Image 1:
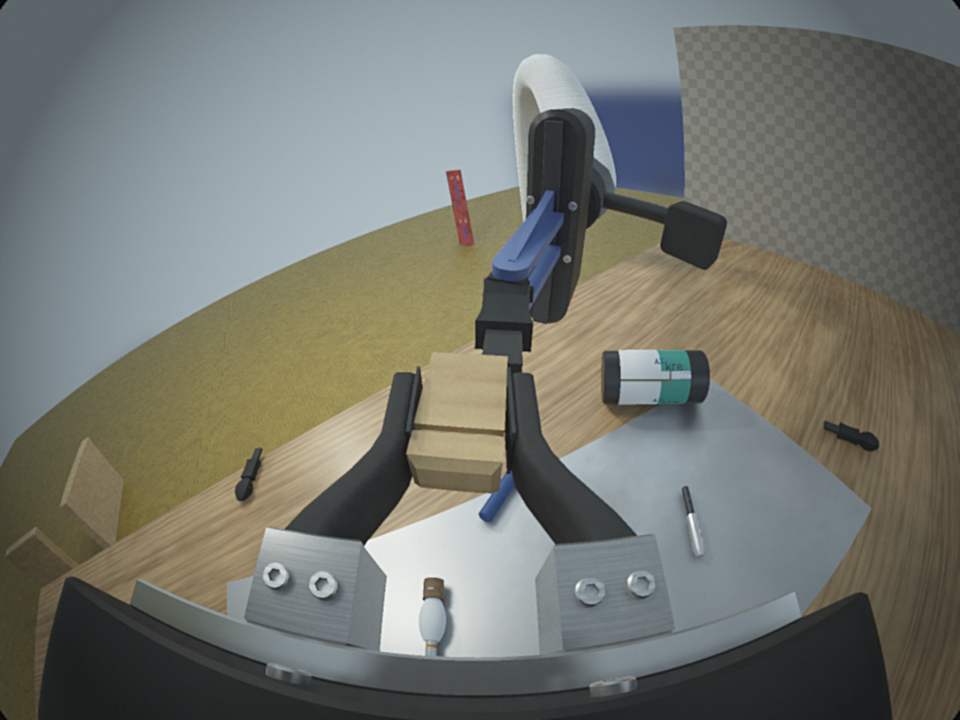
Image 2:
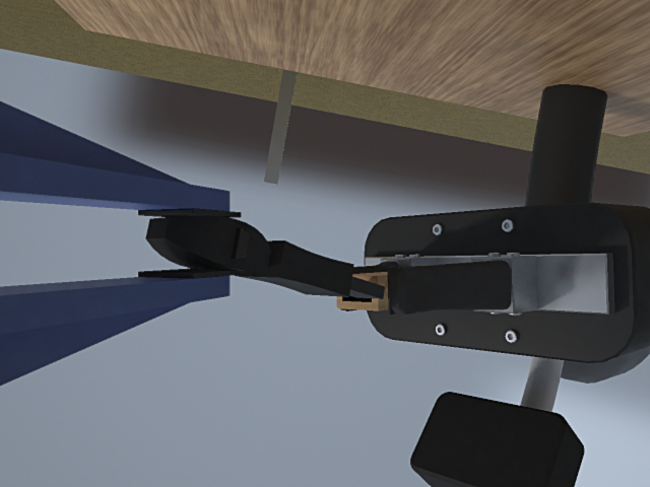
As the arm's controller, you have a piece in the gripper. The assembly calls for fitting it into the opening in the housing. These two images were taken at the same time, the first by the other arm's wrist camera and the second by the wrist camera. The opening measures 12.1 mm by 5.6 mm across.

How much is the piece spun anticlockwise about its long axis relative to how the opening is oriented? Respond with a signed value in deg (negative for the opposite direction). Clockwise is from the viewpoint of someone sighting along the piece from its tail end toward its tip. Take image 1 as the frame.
-1

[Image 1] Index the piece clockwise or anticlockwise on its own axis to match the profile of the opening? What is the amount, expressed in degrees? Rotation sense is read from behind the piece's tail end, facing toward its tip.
1° anticlockwise

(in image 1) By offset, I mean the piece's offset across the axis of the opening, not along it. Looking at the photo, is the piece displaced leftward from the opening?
No

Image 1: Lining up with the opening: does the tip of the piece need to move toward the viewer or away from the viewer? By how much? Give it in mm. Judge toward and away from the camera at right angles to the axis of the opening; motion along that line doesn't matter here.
0.0 mm

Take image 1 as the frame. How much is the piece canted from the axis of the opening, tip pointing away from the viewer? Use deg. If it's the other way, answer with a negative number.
-14

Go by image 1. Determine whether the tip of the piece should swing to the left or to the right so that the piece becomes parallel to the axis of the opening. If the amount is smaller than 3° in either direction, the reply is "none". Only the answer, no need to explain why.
none

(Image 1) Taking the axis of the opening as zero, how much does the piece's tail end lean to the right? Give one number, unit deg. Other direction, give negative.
1
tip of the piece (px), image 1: (501, 369)
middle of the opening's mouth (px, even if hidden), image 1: (469, 371)
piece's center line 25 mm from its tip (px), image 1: (503, 331)
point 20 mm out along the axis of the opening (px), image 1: (476, 324)
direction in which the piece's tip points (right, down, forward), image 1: [-0.08, 0.46, -0.89]
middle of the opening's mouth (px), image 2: (356, 292)
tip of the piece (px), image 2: (371, 292)
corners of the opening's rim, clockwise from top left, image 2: (342, 284), (370, 284), (371, 301), (343, 300)
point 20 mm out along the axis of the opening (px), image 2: (315, 297)
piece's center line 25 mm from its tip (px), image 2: (320, 277)
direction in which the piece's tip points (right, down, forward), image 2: [0.66, 0.24, 0.71]
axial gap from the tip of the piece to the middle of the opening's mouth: 1.8 mm
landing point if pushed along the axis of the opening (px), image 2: (375, 292)
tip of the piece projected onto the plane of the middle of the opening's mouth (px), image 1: (501, 374)
